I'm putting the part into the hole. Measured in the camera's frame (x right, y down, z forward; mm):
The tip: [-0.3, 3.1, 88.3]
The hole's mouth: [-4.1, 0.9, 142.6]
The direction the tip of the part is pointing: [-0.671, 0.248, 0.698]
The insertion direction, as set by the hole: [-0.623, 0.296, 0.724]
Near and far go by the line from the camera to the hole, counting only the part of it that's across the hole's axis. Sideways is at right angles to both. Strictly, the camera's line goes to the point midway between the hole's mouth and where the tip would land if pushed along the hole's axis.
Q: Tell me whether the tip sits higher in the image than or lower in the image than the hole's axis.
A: Lower
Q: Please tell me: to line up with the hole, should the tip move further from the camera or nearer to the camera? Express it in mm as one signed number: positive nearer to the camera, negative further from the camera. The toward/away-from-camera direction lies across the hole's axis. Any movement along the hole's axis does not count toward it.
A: -36
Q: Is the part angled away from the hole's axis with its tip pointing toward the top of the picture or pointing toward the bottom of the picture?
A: Up
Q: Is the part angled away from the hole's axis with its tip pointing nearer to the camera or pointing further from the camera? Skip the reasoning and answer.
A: Nearer
